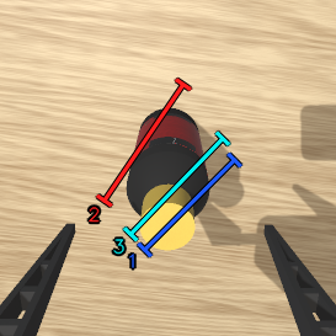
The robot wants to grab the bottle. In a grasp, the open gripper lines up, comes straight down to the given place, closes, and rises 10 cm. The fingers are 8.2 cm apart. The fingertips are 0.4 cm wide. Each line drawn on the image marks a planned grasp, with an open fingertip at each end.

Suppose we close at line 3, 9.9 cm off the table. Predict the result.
It's held firmly, and lifts cleanly.
